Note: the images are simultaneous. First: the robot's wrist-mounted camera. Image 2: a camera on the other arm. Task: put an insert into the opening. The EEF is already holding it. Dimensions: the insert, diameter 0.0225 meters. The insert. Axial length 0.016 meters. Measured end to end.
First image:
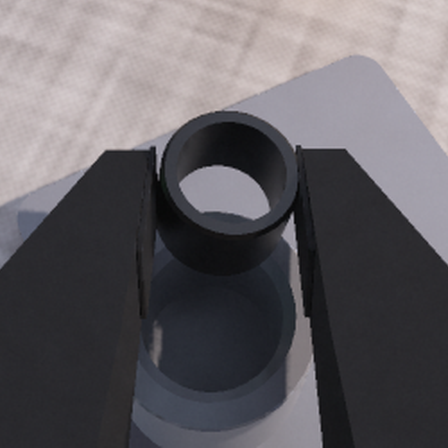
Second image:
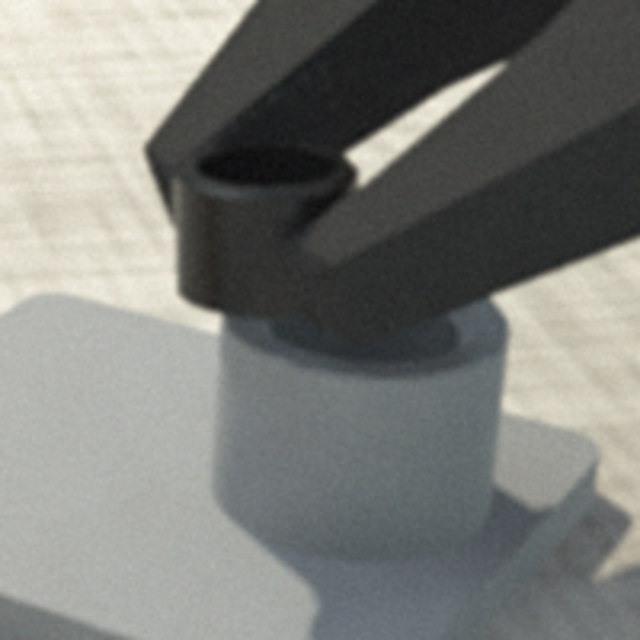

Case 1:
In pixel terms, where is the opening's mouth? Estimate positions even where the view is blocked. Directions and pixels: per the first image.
[212, 312]
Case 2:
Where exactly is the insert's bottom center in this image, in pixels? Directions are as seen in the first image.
[220, 211]
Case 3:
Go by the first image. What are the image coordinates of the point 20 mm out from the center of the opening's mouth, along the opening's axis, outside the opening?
[213, 269]
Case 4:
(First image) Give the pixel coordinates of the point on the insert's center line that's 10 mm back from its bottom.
[227, 186]
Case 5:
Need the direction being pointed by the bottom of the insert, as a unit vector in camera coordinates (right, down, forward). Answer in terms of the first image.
[-0.14, 0.59, 0.79]
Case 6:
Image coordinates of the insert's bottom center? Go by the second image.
[266, 287]
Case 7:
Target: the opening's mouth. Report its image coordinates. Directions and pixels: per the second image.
[364, 314]
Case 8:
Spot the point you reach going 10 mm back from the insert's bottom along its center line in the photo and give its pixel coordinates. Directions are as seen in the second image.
[266, 210]
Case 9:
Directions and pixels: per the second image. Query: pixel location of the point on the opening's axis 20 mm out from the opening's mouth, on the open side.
[377, 168]
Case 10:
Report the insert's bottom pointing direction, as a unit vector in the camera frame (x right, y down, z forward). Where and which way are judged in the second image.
[0.04, 0.94, 0.33]
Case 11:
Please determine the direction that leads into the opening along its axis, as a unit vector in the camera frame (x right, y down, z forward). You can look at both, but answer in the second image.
[-0.01, 0.91, 0.42]
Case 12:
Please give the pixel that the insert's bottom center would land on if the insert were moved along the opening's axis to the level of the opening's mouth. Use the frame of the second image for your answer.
[263, 335]
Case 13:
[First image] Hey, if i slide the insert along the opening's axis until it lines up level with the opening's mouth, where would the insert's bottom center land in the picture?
[219, 227]
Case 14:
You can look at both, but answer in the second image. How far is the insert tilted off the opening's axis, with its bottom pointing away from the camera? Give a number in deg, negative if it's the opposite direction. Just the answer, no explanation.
-4
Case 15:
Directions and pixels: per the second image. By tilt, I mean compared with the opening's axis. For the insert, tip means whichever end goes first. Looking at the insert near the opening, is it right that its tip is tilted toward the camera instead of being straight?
Yes
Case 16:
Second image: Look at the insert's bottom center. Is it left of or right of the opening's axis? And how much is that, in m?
left, 0.0123 m
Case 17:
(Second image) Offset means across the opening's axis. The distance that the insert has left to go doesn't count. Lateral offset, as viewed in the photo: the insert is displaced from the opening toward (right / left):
Left
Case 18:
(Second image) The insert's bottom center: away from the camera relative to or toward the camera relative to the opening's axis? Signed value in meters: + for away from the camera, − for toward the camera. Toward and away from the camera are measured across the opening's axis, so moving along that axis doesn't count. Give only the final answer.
-0.0086
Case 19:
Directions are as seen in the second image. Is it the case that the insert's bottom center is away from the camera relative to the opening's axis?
no
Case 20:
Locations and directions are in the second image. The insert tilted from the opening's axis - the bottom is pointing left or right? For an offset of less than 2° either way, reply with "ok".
right
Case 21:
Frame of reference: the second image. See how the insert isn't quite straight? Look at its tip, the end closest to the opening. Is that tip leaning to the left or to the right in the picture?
Right
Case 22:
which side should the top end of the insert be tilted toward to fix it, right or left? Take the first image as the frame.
left
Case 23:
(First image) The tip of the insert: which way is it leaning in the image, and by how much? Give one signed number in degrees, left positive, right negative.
6°
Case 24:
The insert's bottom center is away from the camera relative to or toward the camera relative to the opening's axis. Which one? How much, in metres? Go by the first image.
away, 0.0151 m
